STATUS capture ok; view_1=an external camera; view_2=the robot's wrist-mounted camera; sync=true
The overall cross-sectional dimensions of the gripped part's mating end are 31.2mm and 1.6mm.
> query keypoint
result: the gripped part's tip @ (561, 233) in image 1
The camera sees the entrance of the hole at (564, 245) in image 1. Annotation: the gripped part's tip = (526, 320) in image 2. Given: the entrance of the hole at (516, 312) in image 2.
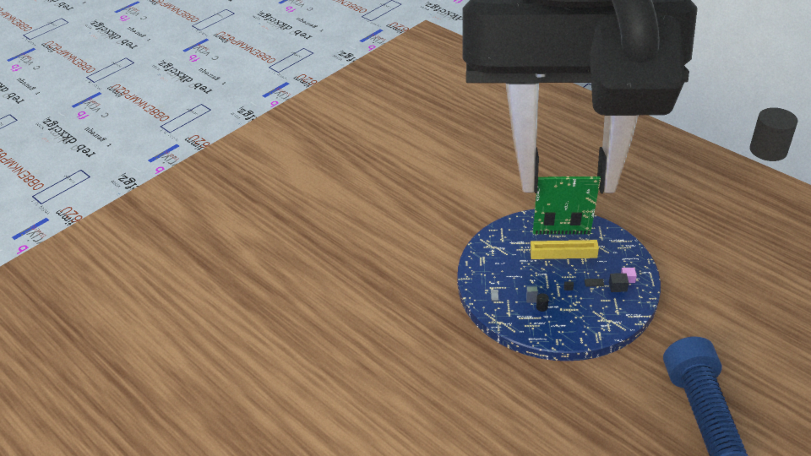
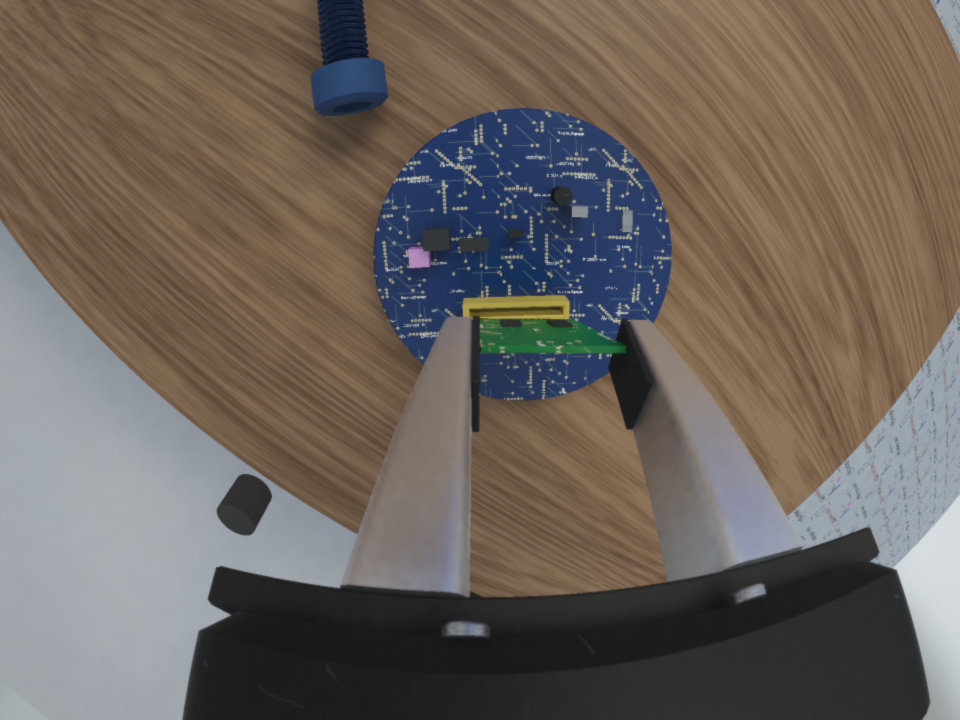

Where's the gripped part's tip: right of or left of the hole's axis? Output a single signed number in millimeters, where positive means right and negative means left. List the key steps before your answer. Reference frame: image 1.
Tip at (561, 233), hole at (564, 245)
Gap along the axis ≈ 9.0 mm
Pushed straight in, it lands at (560, 245)
Its miss has a component of 4.2 px left
Scale that way ≈ 1.83 px/mm
Offset = 4.2 / 1.83 = 2.3 mm
Answer: -2.3

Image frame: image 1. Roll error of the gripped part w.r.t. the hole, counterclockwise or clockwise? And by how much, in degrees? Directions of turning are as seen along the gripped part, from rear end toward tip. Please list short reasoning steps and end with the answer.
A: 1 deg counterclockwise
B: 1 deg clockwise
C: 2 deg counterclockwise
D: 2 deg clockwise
Across its tip, its midline runs from (532, 233) to (590, 233)
Matched to the hole, that would run from (532, 234) to (590, 232)
So it's rolled about 2° clockwise
Answer: D

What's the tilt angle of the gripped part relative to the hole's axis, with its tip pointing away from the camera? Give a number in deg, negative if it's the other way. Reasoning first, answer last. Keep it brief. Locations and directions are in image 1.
If it were straight, the gripped part would be seen about 47° from end-on
It's seen about 35° from end-on
Its rear end leans 47 - 35 = 12° toward the camera, so its tip points away from the camera
Answer: 12

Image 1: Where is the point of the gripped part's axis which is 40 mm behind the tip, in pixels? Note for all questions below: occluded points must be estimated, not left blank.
(567, 189)

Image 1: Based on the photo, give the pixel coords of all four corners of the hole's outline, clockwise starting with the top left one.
(534, 243), (593, 242), (594, 246), (535, 247)

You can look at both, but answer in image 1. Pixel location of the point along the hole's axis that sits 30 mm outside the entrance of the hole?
(568, 204)

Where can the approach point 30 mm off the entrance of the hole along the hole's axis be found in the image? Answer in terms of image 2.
(525, 346)

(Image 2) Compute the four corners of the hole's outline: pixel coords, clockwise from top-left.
(469, 309), (563, 306), (563, 315), (469, 318)

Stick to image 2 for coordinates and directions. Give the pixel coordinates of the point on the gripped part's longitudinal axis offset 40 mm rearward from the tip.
(548, 341)

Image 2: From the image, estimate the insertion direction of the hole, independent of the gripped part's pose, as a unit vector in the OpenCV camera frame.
[0.00, -0.42, 0.91]

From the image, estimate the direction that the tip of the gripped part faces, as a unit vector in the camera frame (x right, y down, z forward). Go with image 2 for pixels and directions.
[-0.01, -0.21, 0.98]

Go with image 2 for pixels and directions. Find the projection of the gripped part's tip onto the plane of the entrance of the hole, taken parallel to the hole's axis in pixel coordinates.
(523, 312)

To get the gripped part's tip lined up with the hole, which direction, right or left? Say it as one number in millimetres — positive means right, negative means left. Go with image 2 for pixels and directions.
-2.2

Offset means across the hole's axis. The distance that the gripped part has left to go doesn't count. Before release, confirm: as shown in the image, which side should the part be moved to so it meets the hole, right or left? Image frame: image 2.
Left

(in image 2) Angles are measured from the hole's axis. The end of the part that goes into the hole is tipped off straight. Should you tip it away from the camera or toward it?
toward

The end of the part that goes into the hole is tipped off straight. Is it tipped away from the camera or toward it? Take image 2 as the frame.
away
